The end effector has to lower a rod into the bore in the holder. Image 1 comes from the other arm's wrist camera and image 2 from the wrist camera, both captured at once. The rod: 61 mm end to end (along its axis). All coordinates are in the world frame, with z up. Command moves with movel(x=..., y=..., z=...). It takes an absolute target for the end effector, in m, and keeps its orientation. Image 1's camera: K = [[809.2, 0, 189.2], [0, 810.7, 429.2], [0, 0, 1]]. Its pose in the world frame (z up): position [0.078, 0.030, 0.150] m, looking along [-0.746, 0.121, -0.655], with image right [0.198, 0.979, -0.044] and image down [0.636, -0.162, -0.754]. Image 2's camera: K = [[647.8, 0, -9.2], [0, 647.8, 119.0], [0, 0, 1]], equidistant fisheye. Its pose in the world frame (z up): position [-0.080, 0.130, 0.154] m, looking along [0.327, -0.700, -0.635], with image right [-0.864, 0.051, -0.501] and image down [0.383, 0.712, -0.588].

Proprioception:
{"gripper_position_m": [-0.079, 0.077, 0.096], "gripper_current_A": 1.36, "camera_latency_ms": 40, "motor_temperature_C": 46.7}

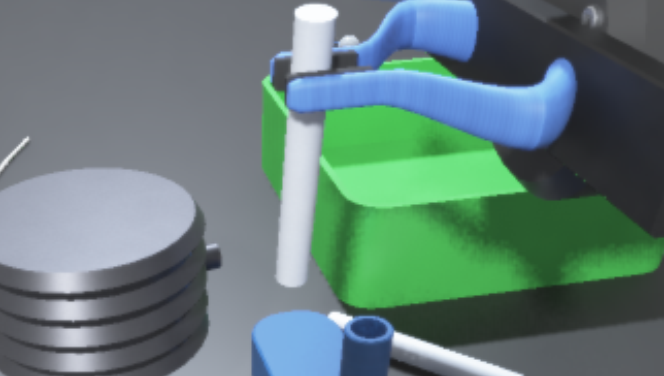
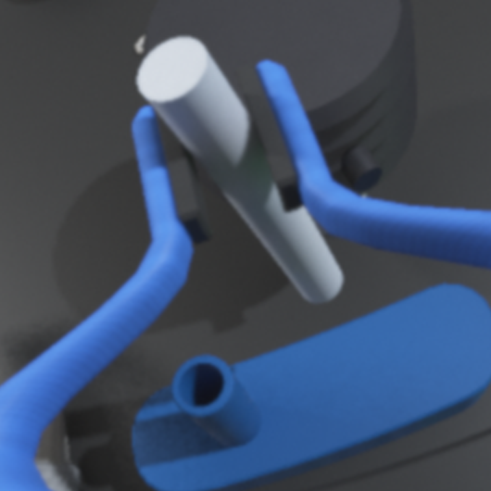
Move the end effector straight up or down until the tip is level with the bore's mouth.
movel(x=-0.079, y=0.077, z=0.095)
